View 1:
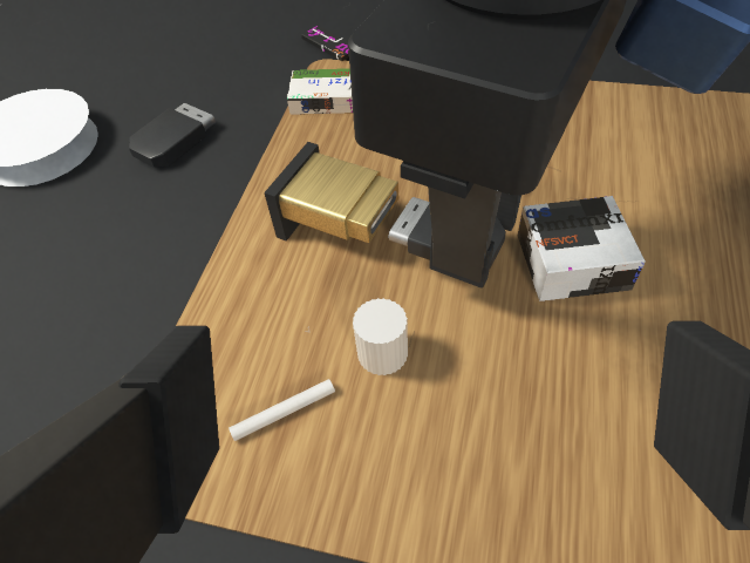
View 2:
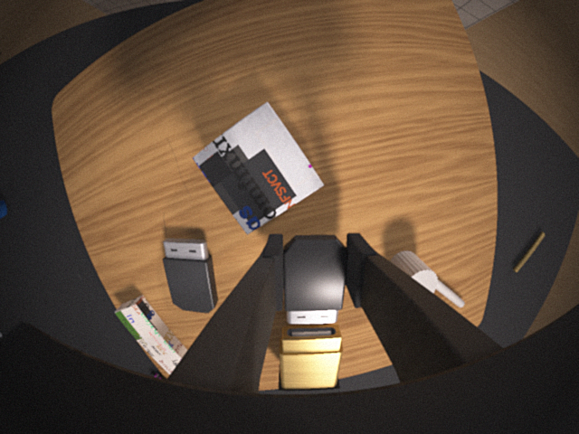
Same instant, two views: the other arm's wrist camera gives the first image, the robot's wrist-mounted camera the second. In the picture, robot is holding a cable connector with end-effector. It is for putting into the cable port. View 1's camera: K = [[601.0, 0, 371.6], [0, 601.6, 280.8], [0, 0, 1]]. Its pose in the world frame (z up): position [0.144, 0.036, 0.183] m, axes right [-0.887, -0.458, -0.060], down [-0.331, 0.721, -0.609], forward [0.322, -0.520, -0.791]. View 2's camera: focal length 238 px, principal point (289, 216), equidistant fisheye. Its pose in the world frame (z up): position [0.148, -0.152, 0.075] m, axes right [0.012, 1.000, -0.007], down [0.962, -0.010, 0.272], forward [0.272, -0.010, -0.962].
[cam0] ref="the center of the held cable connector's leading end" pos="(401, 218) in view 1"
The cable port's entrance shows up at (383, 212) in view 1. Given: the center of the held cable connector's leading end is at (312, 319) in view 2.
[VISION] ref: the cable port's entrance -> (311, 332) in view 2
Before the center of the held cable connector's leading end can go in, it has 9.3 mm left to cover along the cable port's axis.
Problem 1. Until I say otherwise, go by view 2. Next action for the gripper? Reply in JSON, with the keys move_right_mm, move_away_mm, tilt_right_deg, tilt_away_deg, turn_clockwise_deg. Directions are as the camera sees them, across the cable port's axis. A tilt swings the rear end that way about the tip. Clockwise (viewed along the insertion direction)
{"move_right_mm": 0.0, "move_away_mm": -0.1, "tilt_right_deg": 0, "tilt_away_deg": 0, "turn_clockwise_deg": 0}
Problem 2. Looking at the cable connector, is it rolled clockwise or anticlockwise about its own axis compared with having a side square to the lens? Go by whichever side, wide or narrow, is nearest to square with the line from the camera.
anticlockwise
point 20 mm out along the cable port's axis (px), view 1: (421, 224)
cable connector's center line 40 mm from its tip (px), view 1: (480, 244)
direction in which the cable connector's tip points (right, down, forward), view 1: [-0.88, -0.33, 0.32]
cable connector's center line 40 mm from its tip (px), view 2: (315, 254)
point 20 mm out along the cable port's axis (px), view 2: (313, 304)
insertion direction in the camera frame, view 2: [0.01, 0.96, 0.27]
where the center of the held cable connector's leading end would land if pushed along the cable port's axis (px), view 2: (311, 331)
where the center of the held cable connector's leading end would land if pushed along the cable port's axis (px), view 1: (383, 212)
